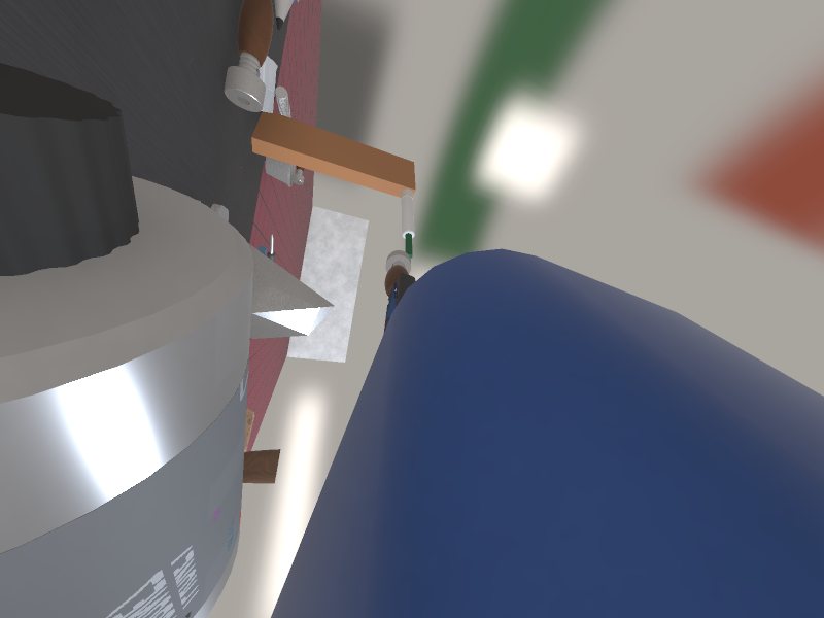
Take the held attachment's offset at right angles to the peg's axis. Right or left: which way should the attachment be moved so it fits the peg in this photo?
right

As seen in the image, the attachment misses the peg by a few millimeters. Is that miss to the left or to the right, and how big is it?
To the left, 7.6 mm

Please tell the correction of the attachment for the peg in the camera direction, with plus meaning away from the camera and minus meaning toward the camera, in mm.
+5.3 mm

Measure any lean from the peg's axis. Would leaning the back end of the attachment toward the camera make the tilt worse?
Yes
